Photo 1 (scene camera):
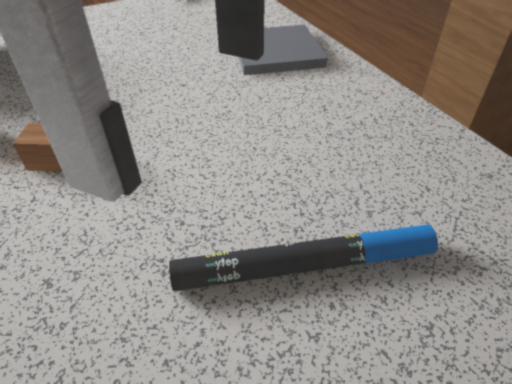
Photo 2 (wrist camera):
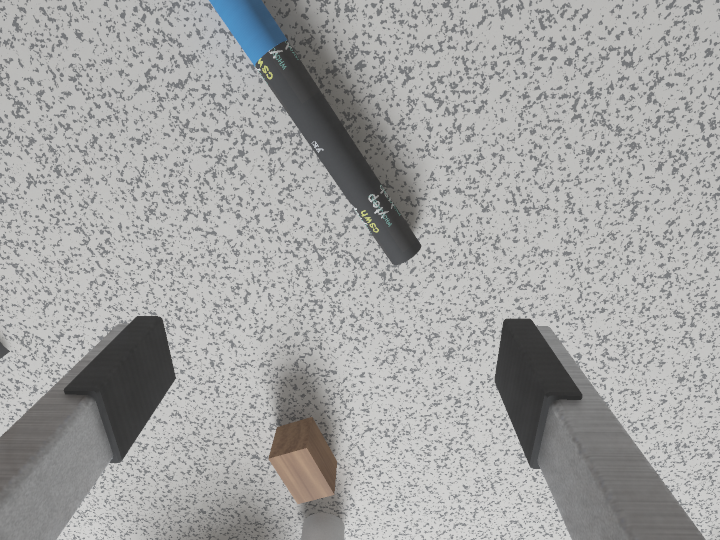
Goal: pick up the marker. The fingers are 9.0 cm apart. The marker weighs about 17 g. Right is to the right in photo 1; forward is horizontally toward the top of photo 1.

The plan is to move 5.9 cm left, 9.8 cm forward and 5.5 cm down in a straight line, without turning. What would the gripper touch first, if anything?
Nothing
